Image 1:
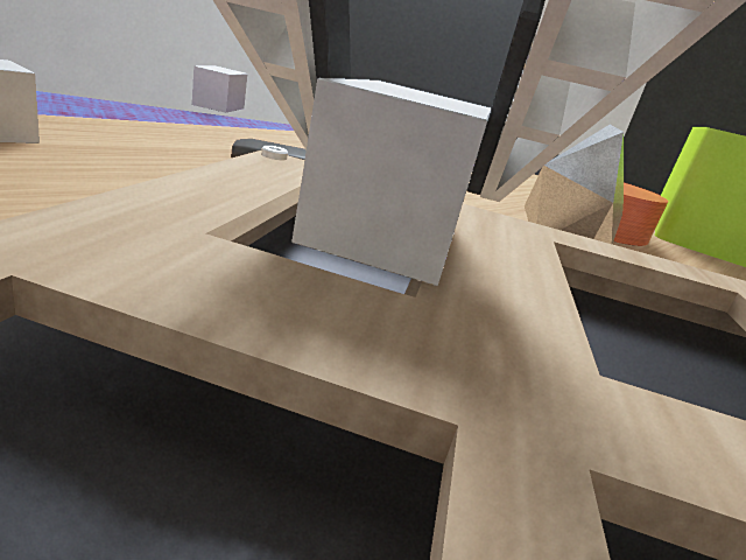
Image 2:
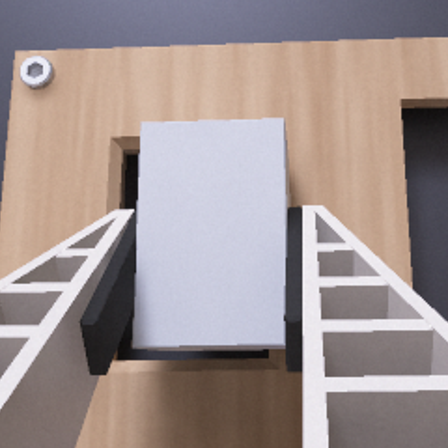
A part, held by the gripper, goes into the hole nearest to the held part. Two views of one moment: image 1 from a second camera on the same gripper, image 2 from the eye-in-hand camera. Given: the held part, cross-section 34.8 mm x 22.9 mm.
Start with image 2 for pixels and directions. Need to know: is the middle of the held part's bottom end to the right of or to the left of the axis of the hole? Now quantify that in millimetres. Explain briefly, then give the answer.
Leading end at (229,253), hole at (190,247)
Gap along the axis ≈ 1.1 mm
Pushed straight in, it lands at (229,254)
Its miss has a component of 39.4 px right
Scale that way ≈ 5.32 px/mm
Offset = 39.4 / 5.32 = 7.4 mm
So: Right, 7.4 mm
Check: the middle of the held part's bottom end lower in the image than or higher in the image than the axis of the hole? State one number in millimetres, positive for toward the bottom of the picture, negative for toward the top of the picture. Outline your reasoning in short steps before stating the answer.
Leading end at (229,253), hole at (190,247)
Gap along the axis ≈ 1.1 mm
Pushed straight in, it lands at (229,254)
Its miss has a component of 6.8 px toward the bottom of the picture
Scale that way ≈ 5.3 px/mm
Offset = 6.8 / 5.3 = 1.3 mm
So: 1.3
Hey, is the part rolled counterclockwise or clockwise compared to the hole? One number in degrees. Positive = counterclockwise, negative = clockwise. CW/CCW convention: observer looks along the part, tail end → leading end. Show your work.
Across its leading end, its midline runs from (167,254) to (290,251)
Matched to the hole, that would run from (167,254) to (290,251)
So it's rolled about 0°
So: 0
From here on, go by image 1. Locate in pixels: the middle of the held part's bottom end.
(387,232)
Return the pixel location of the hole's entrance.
(349,224)
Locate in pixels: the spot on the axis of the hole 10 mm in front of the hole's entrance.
(360,172)
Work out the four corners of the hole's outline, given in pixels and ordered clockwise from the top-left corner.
(223,233), (315,184), (437,218), (404,288)
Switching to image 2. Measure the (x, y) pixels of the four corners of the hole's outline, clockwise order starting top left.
(119,146), (266,142), (268,358), (109,360)
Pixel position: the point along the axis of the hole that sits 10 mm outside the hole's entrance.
(180,238)
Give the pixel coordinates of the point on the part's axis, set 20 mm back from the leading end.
(214,233)
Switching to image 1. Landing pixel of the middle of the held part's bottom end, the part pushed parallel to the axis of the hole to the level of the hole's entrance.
(386,238)
